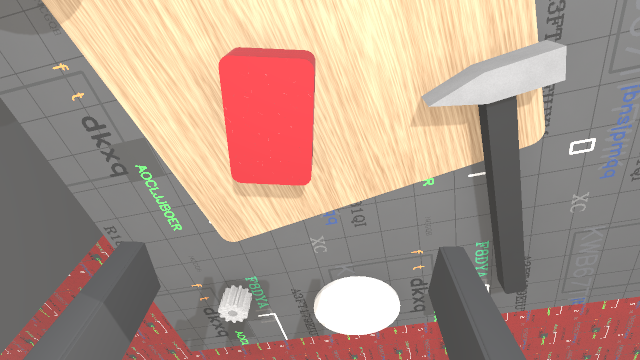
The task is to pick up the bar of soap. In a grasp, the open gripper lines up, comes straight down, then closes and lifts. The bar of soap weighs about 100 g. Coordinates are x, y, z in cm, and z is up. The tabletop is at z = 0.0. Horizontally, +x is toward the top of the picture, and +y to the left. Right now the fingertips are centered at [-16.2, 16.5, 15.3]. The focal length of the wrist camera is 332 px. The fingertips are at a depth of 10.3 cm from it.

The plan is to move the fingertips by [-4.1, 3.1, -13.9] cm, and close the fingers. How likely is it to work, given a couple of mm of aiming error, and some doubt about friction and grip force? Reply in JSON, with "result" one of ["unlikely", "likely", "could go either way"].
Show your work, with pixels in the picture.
Open fingertips: [211, 163] and [329, 165]
Their height above the table: 1.4 cm
Way in: clear.
The fingers overlap it by 1.2 cm from their tips.
Width at the pads: 5.6 cm
Once gripped, the pads press on it head-on.
Weight: about 100 g
Center of mass: [271, 120], 3.6 cm horizontally from the middle of where it's gripped
The pads can hold that.
Answer: {"result": "likely"}
